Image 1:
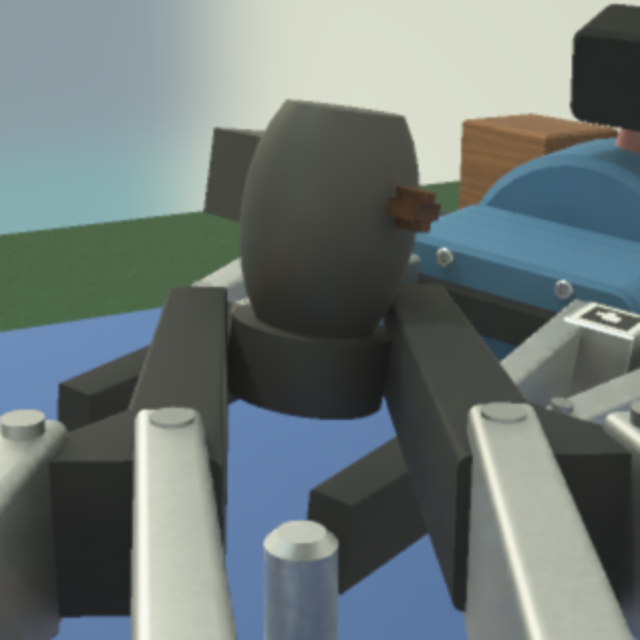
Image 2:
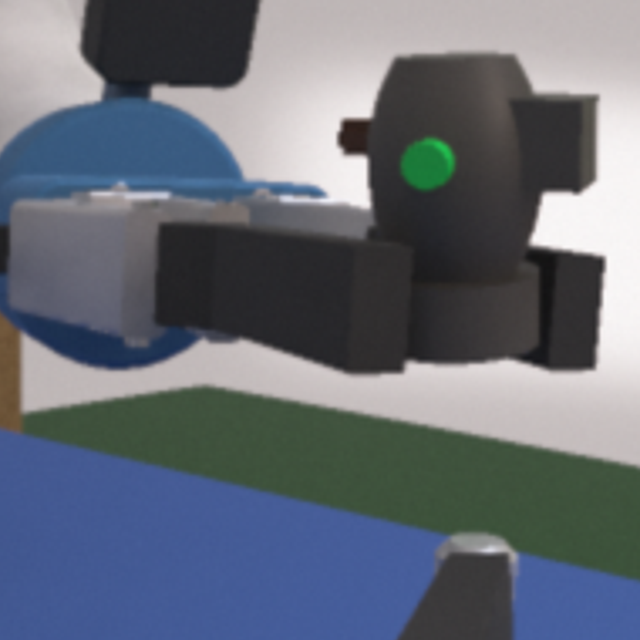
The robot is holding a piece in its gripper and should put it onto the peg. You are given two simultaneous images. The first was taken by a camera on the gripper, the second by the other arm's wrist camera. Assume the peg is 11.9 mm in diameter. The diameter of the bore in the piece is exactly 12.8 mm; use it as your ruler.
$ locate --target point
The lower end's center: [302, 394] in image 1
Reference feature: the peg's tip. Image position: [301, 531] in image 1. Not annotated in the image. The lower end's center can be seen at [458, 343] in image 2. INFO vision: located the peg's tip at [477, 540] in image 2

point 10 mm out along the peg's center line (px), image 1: [301, 474]
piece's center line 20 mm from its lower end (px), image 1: [322, 260]
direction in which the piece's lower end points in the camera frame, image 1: [-0.13, 0.97, 0.21]
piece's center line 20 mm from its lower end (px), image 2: [456, 207]
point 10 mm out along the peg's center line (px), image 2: [481, 472]
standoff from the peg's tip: 27 mm
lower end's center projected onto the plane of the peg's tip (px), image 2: [446, 523]
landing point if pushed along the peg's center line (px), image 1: [302, 561]
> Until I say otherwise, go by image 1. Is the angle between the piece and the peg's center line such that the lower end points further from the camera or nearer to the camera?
nearer
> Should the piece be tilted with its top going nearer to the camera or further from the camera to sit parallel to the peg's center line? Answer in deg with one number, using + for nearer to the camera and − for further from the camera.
5
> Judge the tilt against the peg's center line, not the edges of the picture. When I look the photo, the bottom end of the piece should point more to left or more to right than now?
right
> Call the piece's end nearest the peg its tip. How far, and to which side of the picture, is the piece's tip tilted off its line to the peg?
8° to the left
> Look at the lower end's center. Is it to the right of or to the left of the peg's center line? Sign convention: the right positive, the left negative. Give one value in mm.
0
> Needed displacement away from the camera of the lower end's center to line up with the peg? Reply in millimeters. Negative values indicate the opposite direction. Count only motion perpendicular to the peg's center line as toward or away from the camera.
10
